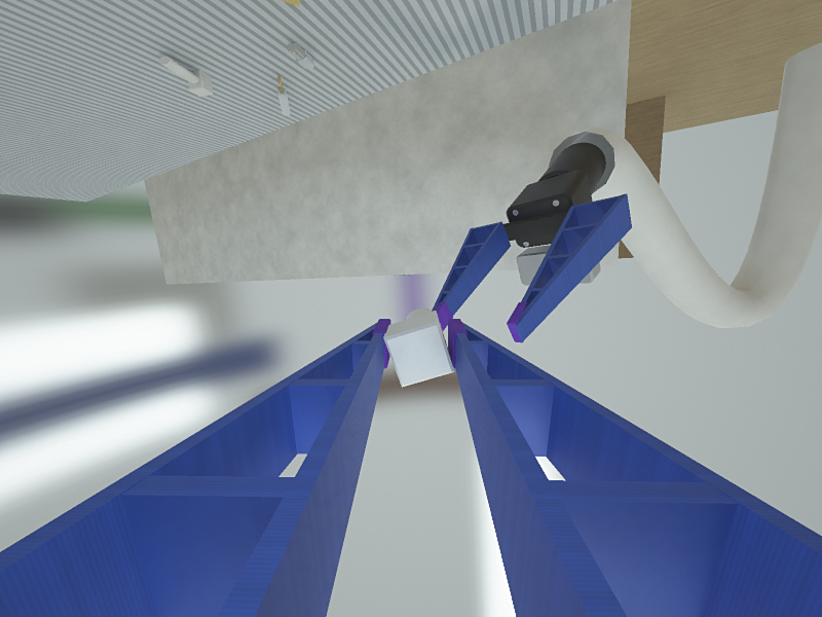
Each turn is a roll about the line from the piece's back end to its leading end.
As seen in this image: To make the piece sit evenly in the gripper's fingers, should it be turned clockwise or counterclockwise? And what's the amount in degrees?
18 degrees clockwise
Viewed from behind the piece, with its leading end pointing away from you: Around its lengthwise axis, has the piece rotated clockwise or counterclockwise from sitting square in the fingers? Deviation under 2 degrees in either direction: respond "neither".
Counterclockwise
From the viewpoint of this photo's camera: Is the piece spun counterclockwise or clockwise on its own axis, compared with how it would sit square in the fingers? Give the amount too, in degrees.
18 degrees counterclockwise
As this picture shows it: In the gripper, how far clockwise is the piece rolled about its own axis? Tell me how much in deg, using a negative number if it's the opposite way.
-18
